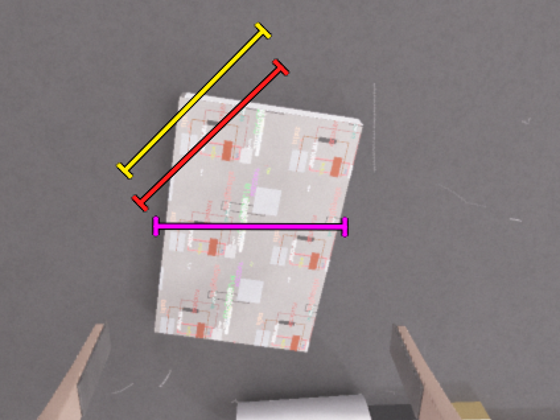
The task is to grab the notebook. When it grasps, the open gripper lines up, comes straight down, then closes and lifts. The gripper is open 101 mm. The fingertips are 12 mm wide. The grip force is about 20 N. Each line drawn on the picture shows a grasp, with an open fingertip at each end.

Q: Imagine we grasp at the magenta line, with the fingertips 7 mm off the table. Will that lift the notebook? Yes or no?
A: Yes
